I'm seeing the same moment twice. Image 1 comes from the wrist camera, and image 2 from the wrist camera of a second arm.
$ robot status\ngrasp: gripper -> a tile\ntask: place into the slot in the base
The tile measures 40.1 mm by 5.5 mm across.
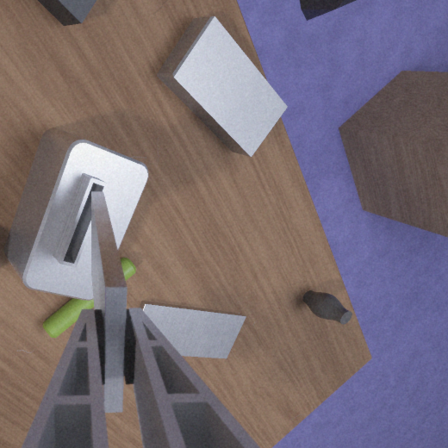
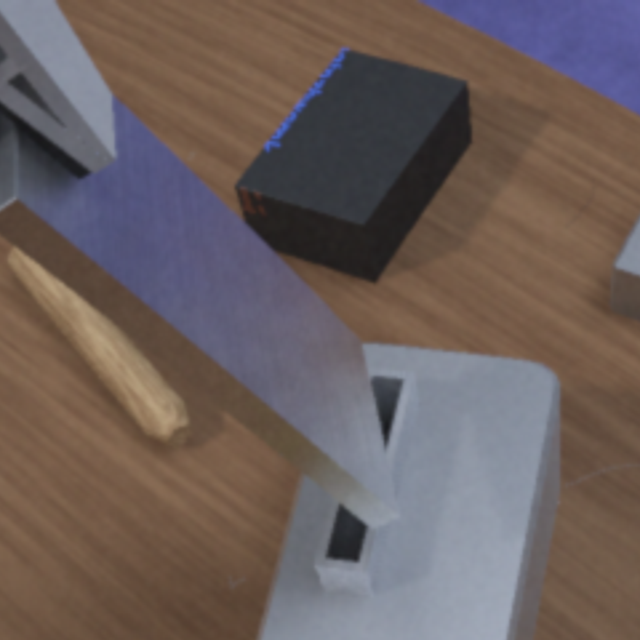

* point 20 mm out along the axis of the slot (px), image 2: [351, 407]
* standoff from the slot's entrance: 12.7 mm
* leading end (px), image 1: [97, 234]
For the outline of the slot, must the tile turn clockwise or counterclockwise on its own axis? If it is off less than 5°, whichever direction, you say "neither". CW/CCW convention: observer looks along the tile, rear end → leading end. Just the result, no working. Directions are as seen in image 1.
clockwise
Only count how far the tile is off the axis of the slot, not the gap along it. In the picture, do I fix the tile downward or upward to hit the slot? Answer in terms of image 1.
Fix it upward in the picture.
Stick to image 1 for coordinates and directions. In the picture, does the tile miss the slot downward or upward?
It misses downward in the picture.
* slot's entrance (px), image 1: [83, 224]
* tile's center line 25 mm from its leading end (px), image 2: [296, 366]
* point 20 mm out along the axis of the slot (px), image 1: [100, 238]
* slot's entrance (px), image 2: [365, 465]
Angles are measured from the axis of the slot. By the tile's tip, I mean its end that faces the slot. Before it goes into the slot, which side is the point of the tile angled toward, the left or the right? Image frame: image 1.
It's angled toward the right.
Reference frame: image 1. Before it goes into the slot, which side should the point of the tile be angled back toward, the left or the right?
It should be angled back toward the left.
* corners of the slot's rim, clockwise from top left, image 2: [372, 375], [404, 378], [358, 562], [325, 558]
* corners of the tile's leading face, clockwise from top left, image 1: [91, 191], [103, 191], [102, 273], [91, 273]
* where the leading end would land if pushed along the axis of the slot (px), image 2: [375, 466]
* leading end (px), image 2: [367, 431]
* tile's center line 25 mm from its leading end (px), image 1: [99, 253]
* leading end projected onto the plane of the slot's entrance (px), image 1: [86, 225]
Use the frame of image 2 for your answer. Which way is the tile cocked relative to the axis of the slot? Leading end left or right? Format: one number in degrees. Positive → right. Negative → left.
21
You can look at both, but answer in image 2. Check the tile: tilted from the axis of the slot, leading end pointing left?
no
